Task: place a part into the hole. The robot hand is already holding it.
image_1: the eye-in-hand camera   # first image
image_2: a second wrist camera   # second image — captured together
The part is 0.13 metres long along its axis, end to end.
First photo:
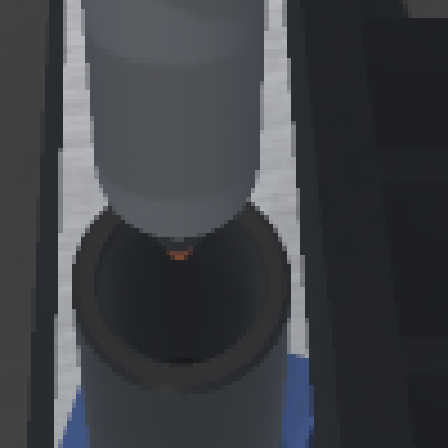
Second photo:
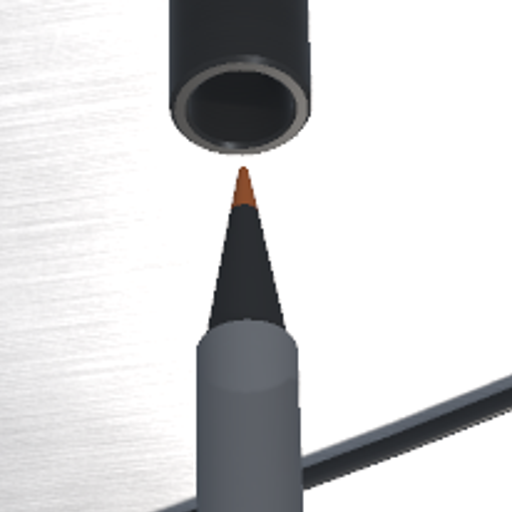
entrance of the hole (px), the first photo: [181, 282]
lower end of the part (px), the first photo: [178, 252]
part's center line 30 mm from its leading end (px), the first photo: [175, 80]
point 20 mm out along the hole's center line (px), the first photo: [179, 178]
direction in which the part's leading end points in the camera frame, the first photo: [0.03, 0.41, 0.91]
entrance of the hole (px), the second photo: [240, 110]
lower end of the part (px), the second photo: [243, 170]
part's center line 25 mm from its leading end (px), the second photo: [248, 433]
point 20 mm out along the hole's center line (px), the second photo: [245, 312]
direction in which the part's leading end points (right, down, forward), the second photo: [-0.01, -0.88, 0.47]
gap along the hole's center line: 6 mm
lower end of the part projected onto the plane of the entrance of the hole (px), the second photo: [242, 110]
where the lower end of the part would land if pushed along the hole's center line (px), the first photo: [179, 282]
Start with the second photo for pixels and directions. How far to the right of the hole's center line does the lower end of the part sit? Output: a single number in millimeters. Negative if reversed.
0
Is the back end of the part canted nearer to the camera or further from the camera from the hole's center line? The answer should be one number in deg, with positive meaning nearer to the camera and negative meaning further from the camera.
0
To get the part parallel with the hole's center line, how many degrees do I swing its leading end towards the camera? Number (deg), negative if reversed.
0
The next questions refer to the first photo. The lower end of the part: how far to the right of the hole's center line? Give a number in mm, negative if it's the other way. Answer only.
0
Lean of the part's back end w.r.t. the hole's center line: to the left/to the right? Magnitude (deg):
0°
